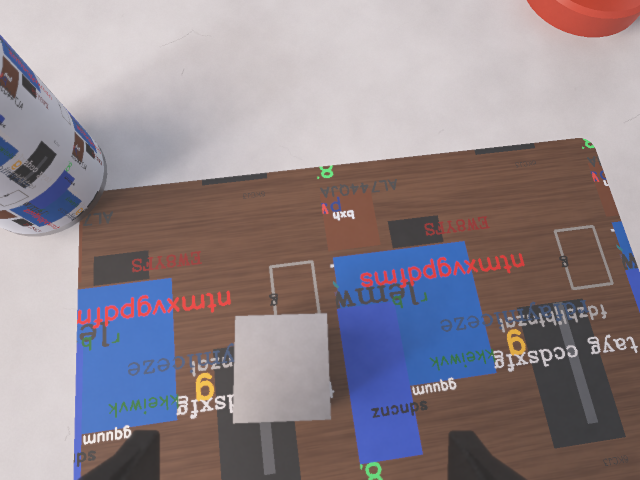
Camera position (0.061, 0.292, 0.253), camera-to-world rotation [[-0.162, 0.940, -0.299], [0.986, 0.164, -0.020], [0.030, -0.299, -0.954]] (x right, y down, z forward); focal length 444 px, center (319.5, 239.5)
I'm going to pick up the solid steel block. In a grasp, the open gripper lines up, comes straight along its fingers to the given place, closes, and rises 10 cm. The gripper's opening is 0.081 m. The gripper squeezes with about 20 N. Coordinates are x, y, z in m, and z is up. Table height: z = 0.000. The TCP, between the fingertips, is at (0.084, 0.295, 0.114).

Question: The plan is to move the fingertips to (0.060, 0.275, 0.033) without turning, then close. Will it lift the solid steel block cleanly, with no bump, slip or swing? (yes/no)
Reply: yes

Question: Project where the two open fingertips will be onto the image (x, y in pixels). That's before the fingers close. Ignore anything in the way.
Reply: (185, 370) and (357, 371)

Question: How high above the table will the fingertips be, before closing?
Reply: 0.033 m
